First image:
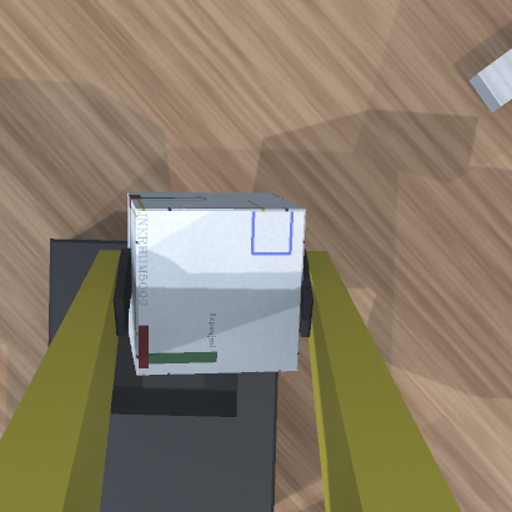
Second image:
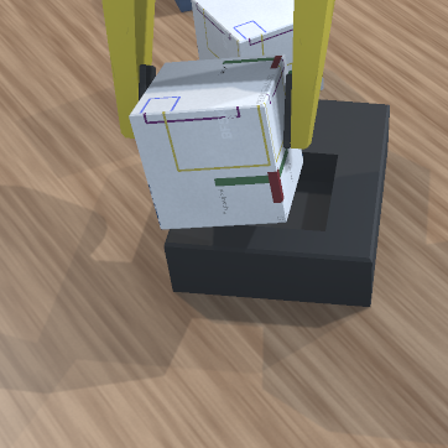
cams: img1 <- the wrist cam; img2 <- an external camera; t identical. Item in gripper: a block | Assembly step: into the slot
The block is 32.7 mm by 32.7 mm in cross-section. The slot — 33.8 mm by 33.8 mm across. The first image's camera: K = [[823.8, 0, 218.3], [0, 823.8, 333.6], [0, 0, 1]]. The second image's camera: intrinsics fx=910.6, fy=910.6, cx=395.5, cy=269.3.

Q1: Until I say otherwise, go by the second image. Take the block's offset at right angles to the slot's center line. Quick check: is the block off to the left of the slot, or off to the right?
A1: It's off to the left.
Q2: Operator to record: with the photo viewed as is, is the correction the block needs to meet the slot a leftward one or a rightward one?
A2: Rightward
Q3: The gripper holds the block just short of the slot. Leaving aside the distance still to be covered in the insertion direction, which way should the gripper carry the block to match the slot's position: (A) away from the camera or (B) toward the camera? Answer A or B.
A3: A
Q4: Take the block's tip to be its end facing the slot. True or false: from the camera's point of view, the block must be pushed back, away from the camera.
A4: True
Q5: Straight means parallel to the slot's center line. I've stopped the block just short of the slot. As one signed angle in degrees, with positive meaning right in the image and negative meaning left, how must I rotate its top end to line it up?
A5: 6°
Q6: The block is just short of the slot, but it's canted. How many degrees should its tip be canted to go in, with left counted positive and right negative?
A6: +6°
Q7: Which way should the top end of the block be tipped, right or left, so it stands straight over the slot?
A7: It should be tipped right.
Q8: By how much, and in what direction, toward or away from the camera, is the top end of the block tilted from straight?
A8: 14° away from the camera
